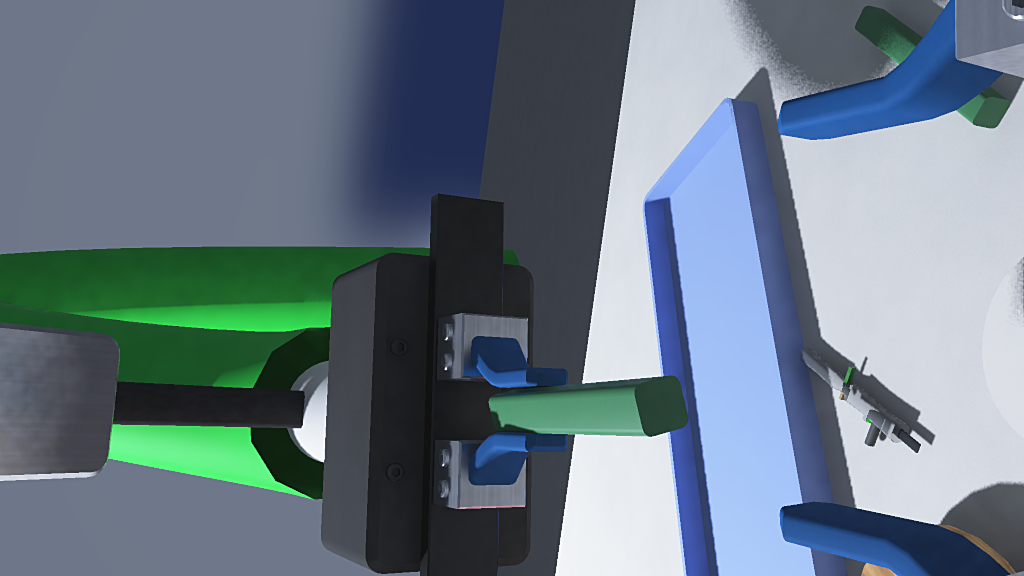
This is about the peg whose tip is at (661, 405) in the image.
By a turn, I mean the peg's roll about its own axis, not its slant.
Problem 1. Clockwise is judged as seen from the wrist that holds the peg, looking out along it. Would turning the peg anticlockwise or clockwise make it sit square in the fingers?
anticlockwise
